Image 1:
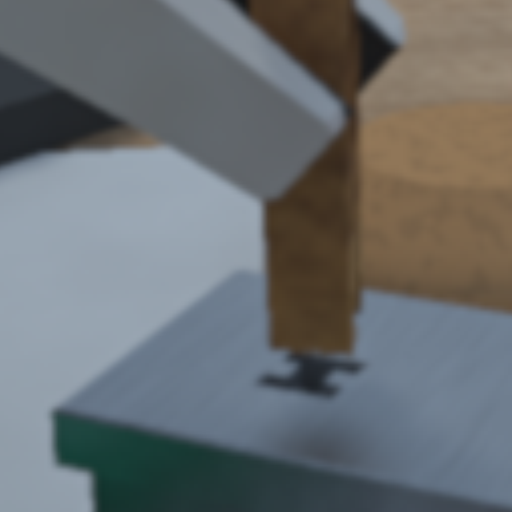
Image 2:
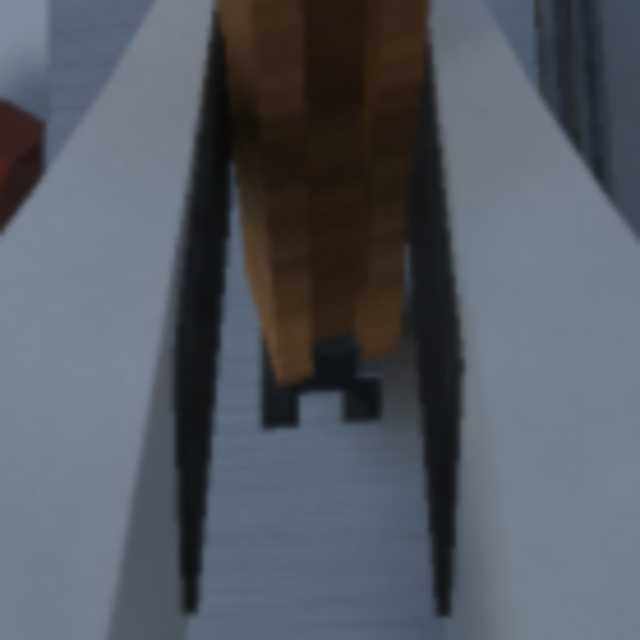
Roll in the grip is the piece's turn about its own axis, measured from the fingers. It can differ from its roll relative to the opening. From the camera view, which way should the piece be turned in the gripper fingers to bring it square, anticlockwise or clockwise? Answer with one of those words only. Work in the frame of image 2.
clockwise
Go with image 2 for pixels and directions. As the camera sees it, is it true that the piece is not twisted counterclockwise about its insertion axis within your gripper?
No
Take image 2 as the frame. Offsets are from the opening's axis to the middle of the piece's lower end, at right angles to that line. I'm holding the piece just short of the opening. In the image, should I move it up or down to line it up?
down
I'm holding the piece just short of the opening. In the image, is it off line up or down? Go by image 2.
up
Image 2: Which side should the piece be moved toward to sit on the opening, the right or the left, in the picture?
left
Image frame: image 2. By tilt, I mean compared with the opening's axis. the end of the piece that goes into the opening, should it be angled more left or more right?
right
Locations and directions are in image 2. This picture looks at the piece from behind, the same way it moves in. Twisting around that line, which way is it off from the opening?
Counterclockwise.
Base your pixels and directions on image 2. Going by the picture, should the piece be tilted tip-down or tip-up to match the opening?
tip-up
